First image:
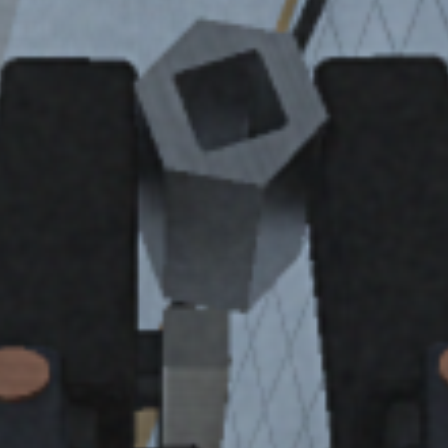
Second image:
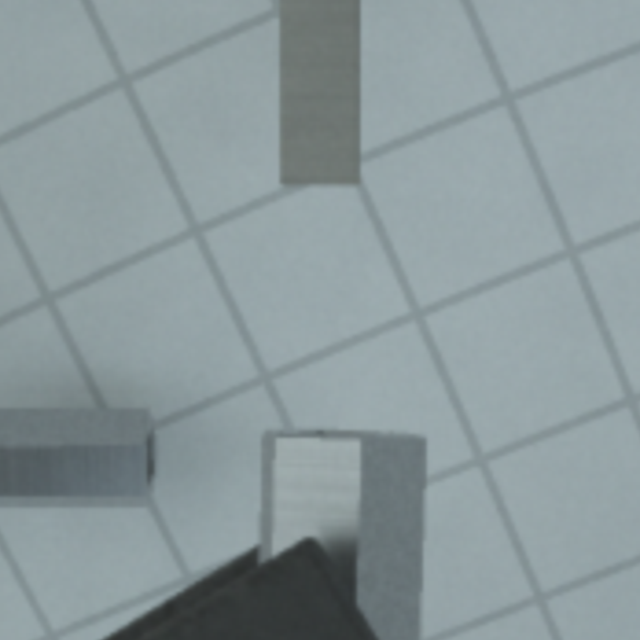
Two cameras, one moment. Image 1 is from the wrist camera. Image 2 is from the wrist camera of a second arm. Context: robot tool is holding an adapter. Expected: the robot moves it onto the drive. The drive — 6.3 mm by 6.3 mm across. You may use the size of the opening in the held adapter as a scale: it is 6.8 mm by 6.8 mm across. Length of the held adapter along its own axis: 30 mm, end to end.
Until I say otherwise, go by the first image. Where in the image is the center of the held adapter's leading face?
[218, 242]
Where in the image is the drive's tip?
[197, 337]
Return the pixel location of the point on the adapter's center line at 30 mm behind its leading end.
[230, 102]
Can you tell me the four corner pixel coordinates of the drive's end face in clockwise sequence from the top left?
[163, 306], [230, 306], [231, 368], [163, 368]
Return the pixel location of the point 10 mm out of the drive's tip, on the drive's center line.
[198, 302]
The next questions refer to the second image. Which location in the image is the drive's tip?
[319, 182]
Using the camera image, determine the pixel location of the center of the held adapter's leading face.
[343, 432]
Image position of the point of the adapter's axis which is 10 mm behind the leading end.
[339, 554]
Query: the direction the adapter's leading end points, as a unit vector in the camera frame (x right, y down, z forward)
[0.03, -0.98, -0.21]
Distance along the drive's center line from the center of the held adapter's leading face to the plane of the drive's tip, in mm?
20.3 mm
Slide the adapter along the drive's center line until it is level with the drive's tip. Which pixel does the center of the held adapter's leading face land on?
[343, 184]
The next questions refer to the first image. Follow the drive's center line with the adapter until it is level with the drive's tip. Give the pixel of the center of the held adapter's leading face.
[213, 318]
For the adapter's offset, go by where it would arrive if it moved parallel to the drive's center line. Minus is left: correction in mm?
-1.4 mm
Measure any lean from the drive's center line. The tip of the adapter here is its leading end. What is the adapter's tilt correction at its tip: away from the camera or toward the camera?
The tip needs 1.7° toward the camera.
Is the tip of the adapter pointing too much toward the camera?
No
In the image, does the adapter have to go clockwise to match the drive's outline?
Yes.
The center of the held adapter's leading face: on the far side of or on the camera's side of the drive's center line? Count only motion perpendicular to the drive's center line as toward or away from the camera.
Far side
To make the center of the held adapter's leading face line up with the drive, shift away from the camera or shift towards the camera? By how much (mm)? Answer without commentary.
Towards, 2.0 mm
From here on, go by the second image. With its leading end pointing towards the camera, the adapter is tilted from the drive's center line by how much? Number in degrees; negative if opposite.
0.2
